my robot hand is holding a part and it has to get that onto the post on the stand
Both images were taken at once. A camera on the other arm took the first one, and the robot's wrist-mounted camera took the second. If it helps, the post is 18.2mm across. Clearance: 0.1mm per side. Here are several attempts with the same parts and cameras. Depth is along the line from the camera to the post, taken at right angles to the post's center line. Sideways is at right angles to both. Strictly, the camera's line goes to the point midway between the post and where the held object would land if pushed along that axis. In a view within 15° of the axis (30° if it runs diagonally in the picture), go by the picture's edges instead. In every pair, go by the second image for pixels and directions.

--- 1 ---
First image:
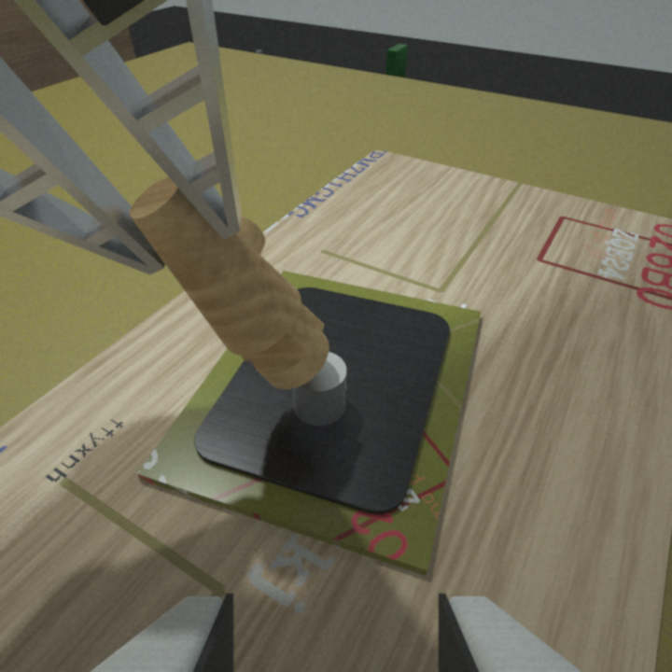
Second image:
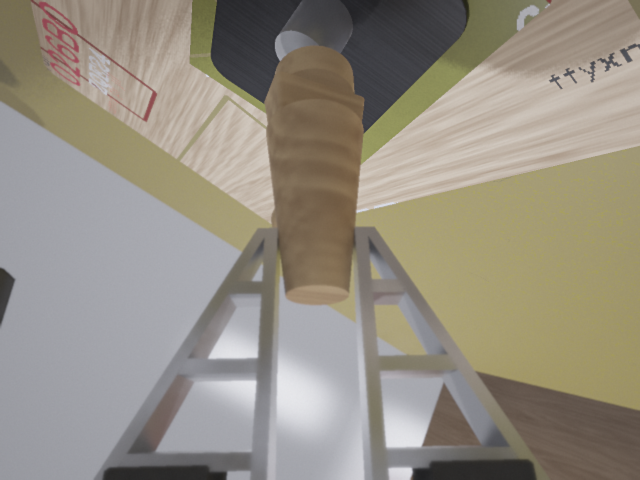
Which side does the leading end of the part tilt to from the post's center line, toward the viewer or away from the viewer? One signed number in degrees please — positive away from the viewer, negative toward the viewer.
17

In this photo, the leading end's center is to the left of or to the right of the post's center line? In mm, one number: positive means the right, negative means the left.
6

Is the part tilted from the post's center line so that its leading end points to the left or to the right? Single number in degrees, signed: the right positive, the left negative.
-22
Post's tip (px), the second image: (301, 58)

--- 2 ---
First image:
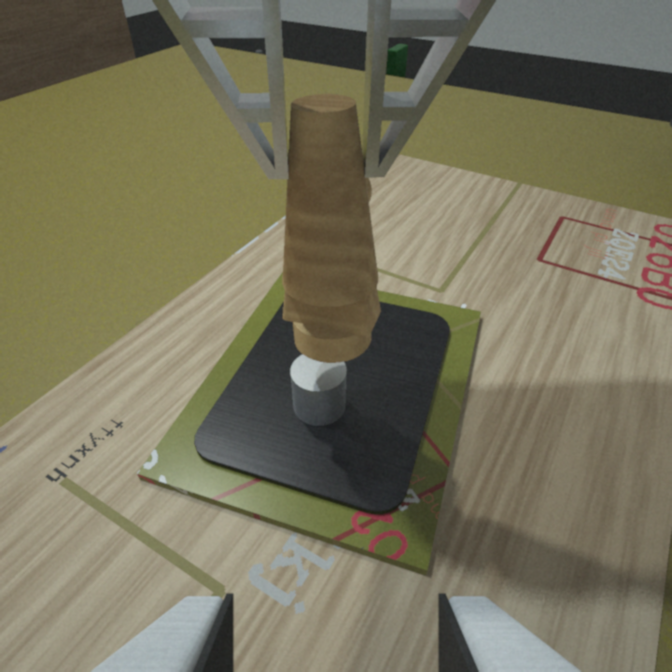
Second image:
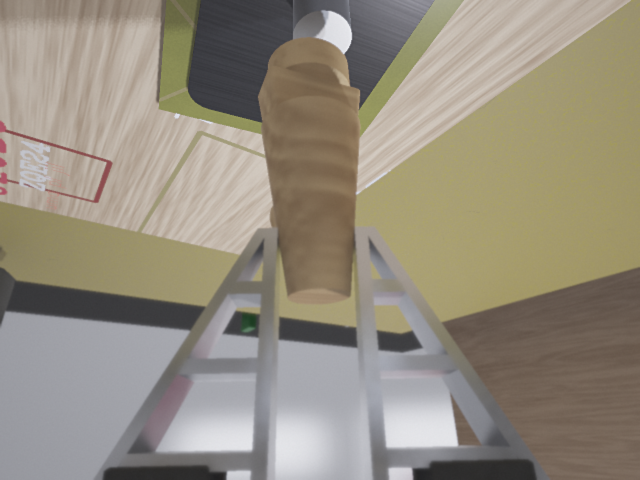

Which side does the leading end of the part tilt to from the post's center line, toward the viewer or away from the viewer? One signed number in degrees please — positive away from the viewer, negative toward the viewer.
-3

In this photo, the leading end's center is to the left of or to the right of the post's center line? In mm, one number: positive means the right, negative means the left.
-5

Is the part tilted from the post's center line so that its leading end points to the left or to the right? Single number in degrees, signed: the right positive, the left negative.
-2
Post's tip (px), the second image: (322, 38)
